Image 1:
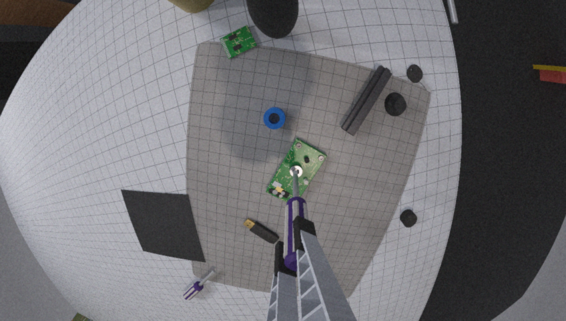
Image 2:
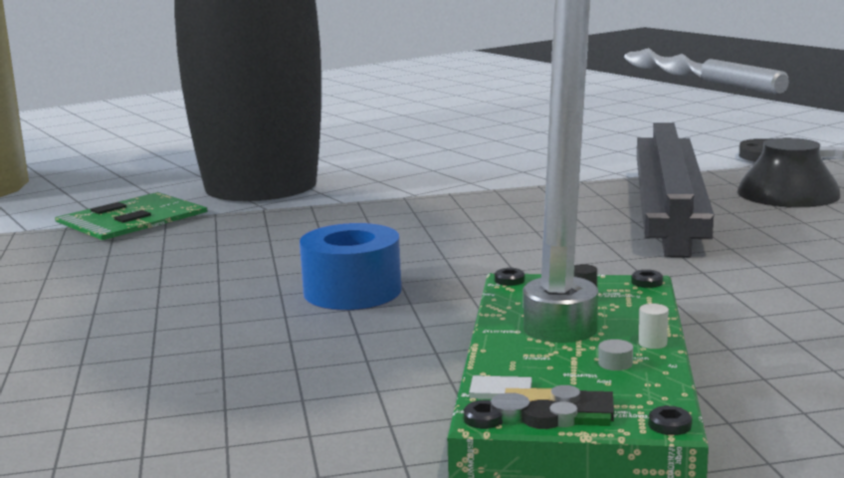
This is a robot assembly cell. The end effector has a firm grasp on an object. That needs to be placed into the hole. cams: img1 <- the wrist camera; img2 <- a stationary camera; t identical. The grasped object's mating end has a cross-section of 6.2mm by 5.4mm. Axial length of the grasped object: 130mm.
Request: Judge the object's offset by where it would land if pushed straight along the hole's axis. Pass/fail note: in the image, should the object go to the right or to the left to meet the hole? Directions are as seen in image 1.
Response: To the right

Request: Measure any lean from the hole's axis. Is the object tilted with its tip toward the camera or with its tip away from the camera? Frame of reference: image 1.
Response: It's tilted 6° with its tip toward the camera.

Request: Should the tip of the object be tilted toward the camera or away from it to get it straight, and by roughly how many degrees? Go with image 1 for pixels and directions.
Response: Away from the camera, 6°

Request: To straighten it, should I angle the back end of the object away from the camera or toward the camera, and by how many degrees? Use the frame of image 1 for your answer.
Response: Toward the camera, 6 degrees
